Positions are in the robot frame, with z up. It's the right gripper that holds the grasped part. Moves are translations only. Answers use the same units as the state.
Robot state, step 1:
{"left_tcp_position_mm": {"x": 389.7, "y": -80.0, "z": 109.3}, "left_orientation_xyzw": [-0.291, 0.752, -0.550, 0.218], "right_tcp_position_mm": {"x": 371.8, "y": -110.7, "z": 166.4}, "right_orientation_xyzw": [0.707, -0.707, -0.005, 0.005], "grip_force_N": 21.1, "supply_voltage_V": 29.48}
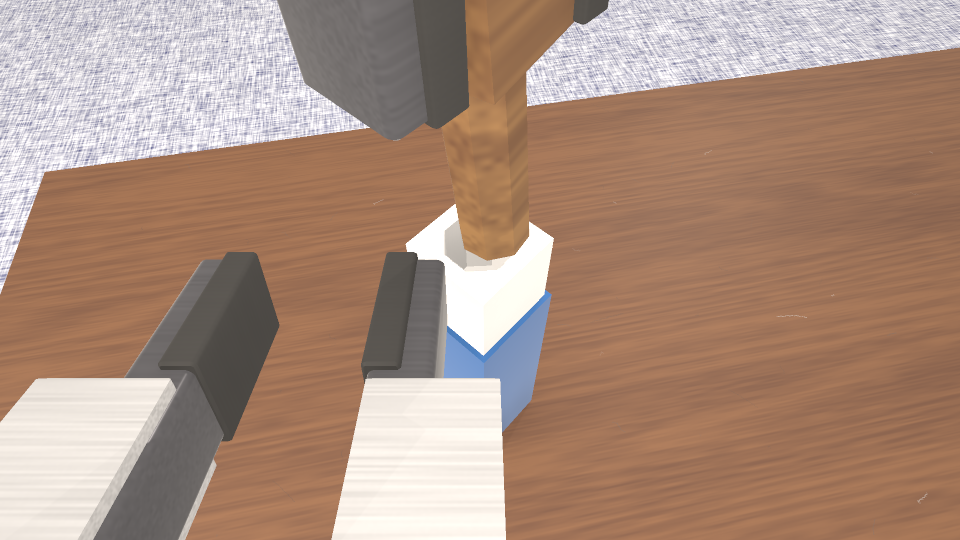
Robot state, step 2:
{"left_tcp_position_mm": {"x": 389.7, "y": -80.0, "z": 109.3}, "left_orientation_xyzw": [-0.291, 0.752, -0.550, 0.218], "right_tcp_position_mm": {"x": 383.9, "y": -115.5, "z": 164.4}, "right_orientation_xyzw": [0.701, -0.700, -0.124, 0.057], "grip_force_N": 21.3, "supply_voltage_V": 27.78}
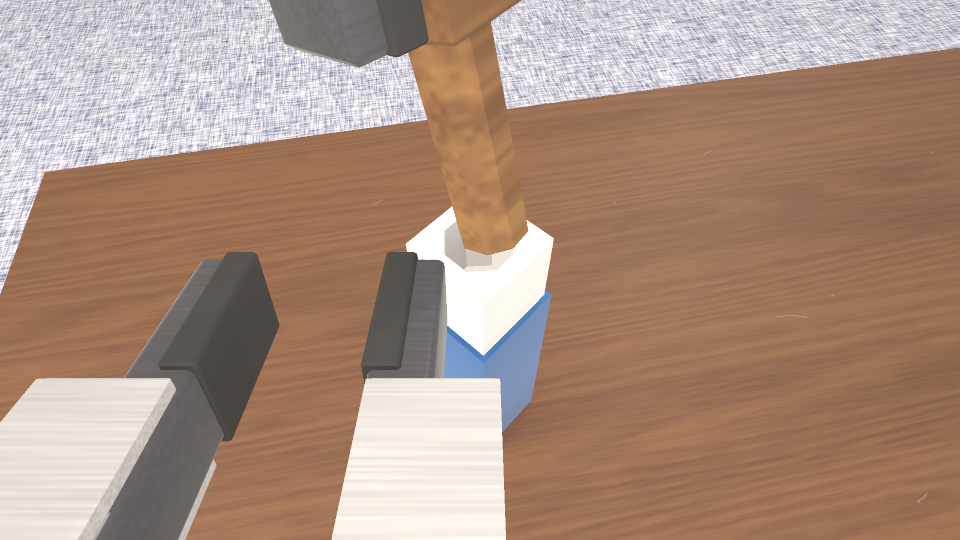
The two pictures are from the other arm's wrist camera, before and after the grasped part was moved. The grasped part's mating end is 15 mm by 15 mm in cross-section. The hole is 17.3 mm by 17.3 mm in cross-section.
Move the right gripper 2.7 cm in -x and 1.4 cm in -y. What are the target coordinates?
{"x": 356.9, "y": -129.5, "z": 164.4}
